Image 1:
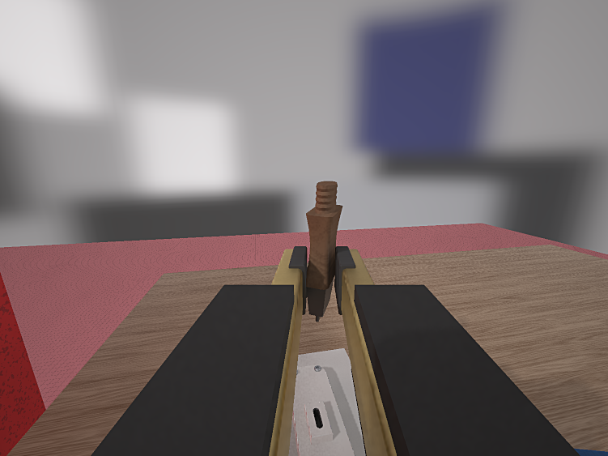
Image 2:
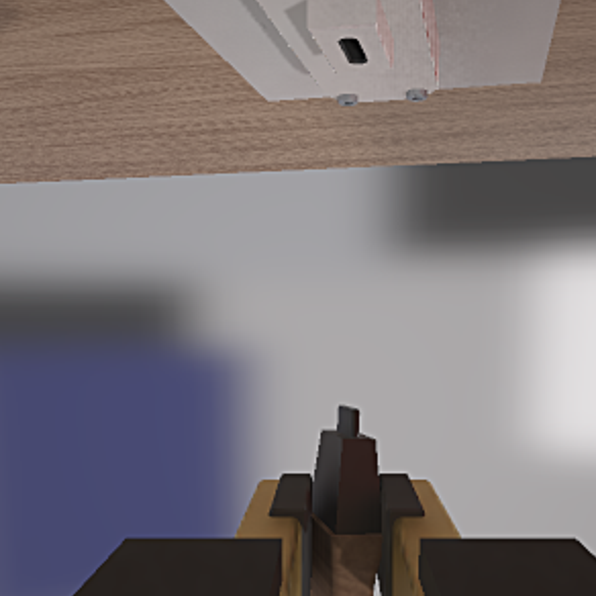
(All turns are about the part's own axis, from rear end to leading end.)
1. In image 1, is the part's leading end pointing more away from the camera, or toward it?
Away
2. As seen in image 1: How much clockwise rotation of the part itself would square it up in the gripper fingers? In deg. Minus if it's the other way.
-15
